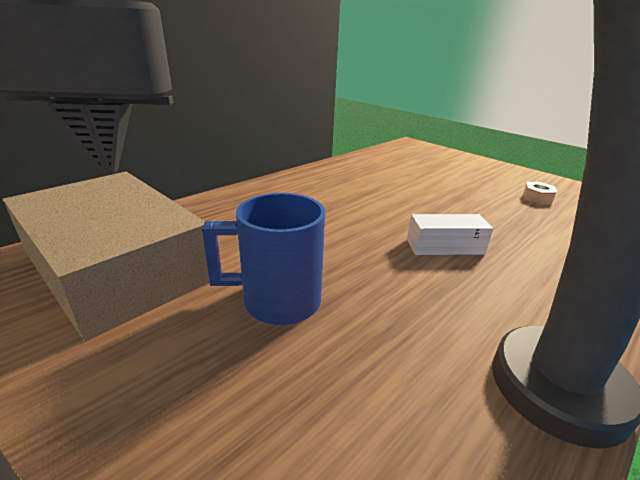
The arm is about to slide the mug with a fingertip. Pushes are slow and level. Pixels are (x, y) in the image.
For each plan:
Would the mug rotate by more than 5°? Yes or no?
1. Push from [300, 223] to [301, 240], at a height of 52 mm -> Yes
